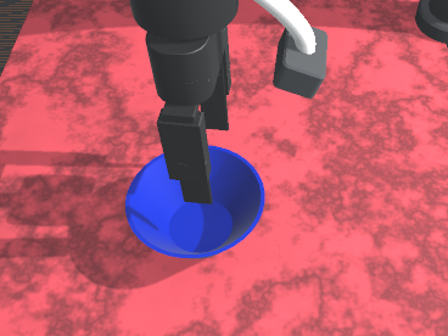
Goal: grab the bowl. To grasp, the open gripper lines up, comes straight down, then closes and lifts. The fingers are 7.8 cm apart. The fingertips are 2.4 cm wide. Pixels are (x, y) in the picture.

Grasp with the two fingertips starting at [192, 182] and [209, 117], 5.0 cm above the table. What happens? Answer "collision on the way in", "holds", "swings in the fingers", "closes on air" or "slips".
closes on air
